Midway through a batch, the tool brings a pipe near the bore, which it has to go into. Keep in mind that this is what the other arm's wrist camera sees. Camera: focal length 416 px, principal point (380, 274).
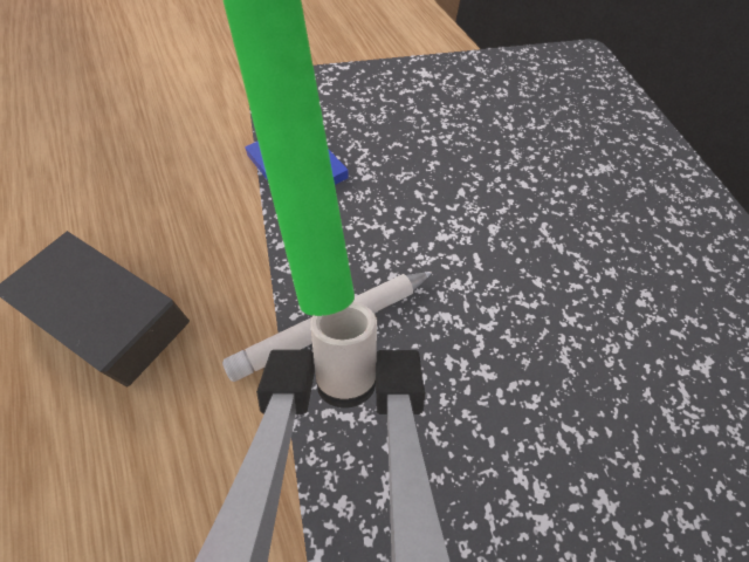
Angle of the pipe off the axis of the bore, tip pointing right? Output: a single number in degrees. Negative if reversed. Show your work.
Tip at (327, 300)
30 mm back along its center line: (293, 145)
If it were straight, that would be at (316, 151)
The difference has a component of 24.0 px left
At about 6.29 px/mm, that's 24.0 / 6.29 = 3.8 mm
Its tail end leans asin(3.8 / 30) = 7° that way, so its tip points right
Answer: 7
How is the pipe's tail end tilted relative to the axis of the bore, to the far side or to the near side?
Far side
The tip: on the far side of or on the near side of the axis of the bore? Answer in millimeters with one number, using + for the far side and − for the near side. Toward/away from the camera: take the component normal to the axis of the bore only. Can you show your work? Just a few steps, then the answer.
Tip at (327, 300), bore at (343, 320)
Gap along the axis ≈ 13.1 mm
Pushed straight in, it lands at (330, 348)
Its miss has a component of 26.7 px to the near side
Scale that way ≈ 3.08 px/mm
Offset = 26.7 / 3.08 = 8.7 mm
Answer: -8.7
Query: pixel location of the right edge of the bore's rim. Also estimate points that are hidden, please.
(368, 318)
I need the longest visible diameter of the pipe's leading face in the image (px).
56 px
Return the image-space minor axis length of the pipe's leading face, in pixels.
26 px
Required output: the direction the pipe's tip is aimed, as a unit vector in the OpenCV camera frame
[0.13, 0.89, 0.44]
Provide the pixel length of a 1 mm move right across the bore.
4.3
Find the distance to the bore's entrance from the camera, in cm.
9.8 cm
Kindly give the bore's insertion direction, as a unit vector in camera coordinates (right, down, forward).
[-0.02, 0.81, 0.58]
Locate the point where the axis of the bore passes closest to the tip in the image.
(341, 274)
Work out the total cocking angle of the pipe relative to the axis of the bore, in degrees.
12 degrees
